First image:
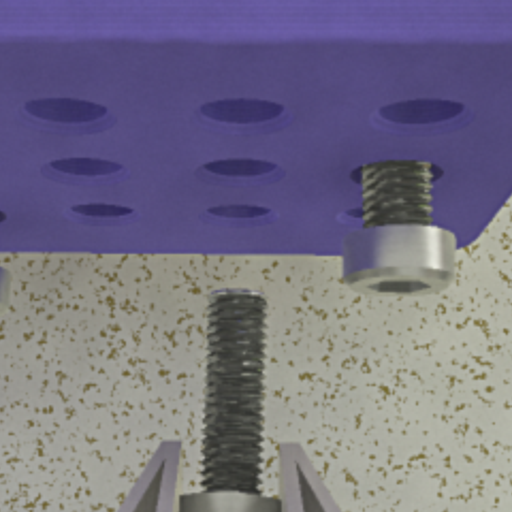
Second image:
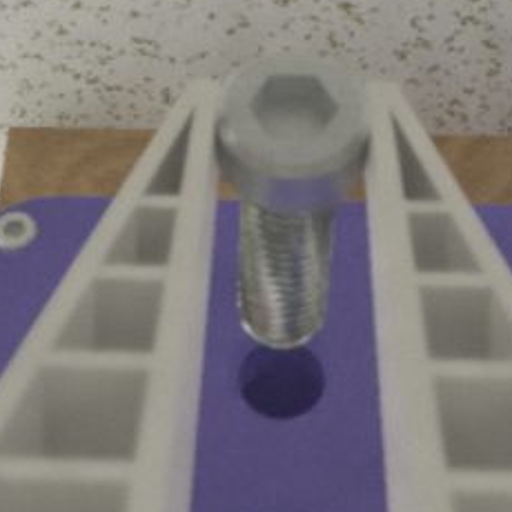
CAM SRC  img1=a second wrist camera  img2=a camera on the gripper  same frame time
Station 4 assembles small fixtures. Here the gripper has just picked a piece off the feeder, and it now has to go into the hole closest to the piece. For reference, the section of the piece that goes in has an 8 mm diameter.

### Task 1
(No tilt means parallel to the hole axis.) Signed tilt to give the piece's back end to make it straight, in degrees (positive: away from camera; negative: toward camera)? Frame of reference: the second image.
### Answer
+3°
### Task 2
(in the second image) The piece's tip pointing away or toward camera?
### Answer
away
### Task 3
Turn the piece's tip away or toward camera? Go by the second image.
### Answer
toward
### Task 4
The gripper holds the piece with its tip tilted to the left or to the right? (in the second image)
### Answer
The tip is tilted to the left.
